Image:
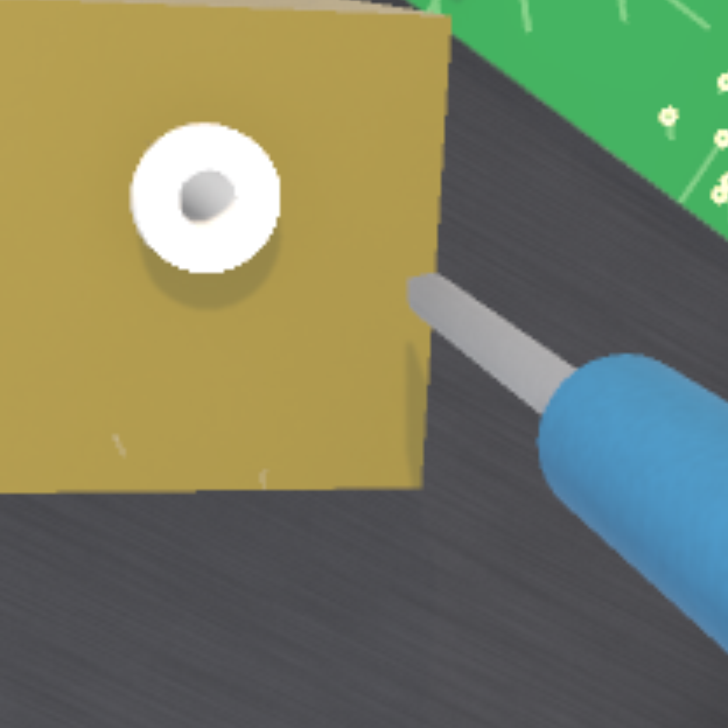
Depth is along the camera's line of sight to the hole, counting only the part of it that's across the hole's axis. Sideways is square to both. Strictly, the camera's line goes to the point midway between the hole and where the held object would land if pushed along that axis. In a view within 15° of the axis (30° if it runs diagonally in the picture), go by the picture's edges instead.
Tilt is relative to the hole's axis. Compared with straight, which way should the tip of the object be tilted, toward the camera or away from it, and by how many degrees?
Toward the camera, 4°
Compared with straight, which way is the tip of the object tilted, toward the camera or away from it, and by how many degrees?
Away from the camera, 4°
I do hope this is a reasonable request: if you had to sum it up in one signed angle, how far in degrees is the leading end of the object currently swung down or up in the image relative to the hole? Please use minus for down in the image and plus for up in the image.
+2°
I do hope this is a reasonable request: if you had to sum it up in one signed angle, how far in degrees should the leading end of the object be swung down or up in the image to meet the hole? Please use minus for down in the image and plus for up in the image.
-2°
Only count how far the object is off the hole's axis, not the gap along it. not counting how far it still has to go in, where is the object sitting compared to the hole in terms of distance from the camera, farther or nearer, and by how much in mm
farther, 17 mm
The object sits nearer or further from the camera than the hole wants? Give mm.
Further, 17 mm.
